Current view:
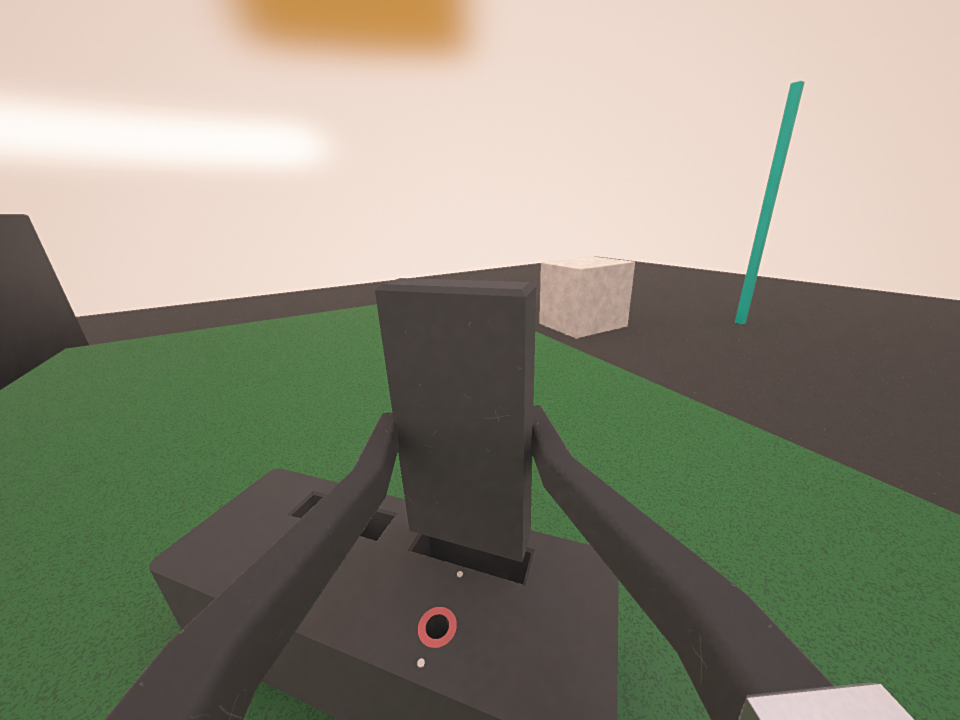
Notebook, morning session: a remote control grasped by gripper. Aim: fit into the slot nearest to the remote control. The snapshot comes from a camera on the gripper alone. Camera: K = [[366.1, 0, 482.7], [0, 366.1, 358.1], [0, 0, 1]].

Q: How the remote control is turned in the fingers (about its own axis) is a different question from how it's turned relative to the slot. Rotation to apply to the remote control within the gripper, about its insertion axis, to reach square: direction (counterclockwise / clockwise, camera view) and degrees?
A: counterclockwise, 23°
